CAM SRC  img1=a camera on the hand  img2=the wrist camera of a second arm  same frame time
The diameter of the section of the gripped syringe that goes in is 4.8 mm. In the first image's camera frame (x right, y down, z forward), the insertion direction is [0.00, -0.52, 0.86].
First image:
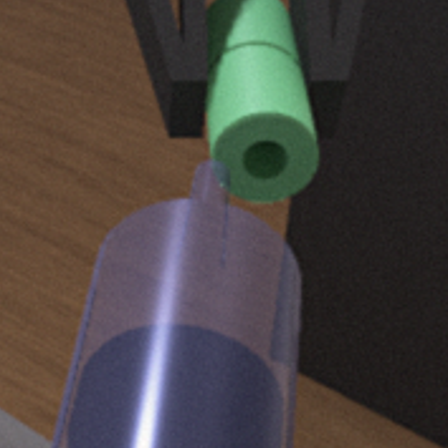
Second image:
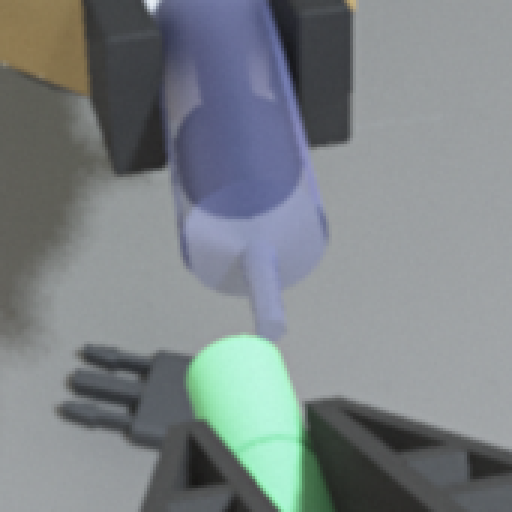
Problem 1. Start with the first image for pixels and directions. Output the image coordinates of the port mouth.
(265, 160)
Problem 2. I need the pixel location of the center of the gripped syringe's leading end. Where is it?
(213, 174)
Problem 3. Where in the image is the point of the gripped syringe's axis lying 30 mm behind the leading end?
(185, 361)
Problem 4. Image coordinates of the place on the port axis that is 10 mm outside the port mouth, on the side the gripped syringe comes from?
(272, 209)
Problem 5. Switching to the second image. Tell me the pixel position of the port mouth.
(233, 371)
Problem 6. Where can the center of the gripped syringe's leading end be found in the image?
(271, 331)
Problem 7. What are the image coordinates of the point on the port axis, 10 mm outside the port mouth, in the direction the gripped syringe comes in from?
(215, 316)
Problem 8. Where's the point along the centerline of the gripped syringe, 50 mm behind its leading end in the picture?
(229, 111)
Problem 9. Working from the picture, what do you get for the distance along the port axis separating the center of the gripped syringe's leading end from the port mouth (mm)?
4.7 mm
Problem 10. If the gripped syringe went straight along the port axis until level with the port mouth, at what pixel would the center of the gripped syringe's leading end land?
(281, 357)
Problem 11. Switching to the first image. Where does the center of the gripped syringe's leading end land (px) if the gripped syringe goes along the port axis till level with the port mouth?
(211, 152)
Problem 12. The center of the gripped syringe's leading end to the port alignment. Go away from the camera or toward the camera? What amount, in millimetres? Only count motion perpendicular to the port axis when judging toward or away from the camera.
away, 1.9 mm
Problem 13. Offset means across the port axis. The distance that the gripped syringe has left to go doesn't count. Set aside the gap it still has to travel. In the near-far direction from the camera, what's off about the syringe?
It's too near the camera.
